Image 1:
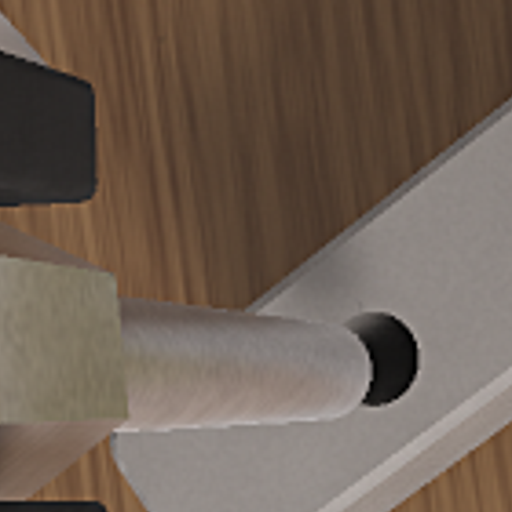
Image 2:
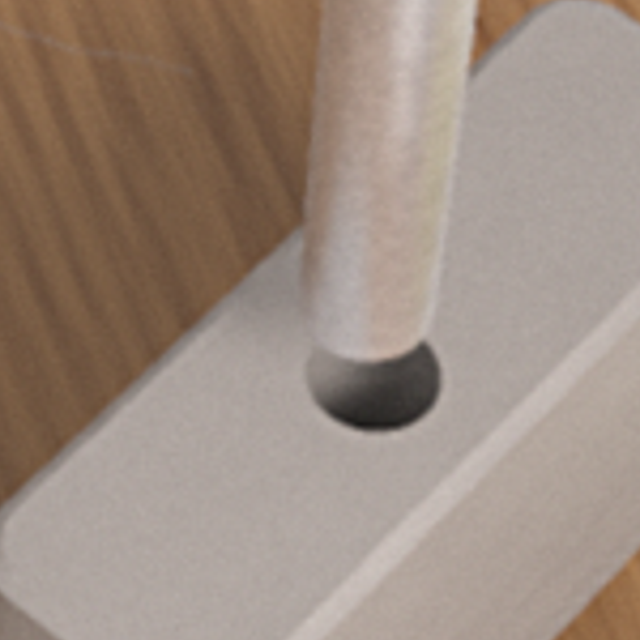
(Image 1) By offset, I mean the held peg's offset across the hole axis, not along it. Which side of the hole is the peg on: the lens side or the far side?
the far side
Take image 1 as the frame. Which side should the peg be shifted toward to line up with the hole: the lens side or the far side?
the lens side
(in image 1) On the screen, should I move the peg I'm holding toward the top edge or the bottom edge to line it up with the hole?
top
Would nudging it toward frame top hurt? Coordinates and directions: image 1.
No
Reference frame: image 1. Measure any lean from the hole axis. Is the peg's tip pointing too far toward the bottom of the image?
Yes
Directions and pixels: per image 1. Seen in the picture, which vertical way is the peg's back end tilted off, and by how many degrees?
Up, 2°
